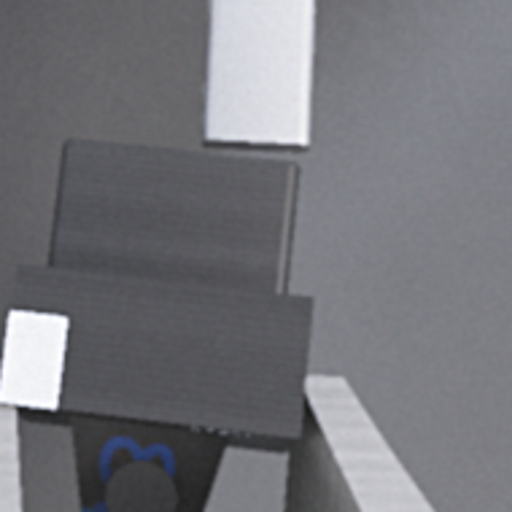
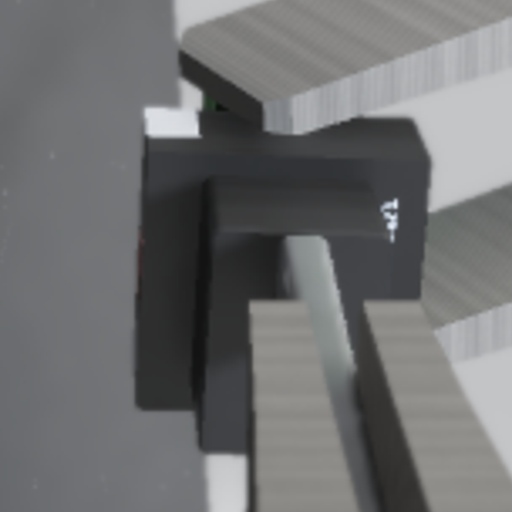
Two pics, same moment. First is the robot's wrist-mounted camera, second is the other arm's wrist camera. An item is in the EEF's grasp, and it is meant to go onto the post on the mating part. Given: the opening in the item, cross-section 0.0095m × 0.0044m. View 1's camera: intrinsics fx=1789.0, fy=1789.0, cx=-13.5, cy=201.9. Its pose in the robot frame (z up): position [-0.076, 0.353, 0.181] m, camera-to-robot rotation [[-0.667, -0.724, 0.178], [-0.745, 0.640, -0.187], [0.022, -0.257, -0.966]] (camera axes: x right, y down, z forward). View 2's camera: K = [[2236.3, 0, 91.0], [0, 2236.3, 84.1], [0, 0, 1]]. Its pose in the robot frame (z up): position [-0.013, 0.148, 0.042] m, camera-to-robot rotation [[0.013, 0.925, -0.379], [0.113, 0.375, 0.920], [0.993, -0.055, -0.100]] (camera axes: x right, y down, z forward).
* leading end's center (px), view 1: [181, 167]
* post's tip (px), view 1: [255, 146]
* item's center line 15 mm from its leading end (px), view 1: [160, 347]
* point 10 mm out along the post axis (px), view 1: [250, 266]
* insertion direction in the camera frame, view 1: [0.07, -0.98, 0.19]
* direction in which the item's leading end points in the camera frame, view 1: [0.13, -0.98, 0.17]
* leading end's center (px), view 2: [294, 347]
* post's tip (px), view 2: [301, 289]
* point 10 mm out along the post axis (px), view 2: [290, 229]
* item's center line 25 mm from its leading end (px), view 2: [267, 223]
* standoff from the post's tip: 2.1 mm
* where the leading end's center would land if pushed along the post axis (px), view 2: [296, 360]
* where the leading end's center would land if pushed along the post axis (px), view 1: [182, 142]
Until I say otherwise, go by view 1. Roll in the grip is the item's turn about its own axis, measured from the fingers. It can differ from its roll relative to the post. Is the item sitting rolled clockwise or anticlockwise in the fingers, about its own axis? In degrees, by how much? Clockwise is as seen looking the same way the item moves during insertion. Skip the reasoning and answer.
7.3° anticlockwise
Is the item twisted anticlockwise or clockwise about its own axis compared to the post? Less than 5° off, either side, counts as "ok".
ok
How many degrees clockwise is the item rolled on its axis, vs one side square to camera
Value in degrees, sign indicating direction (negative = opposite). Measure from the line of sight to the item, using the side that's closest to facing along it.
-1.6
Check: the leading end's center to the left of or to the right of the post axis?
left
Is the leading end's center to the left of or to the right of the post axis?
left
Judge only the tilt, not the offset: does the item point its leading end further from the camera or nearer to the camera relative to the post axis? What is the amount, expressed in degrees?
0.3° nearer
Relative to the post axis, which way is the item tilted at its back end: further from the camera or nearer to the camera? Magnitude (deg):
0.3° further
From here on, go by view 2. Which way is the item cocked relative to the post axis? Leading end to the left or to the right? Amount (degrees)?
1.1° right
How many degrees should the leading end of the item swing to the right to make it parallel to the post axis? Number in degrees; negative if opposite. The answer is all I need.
-1.1
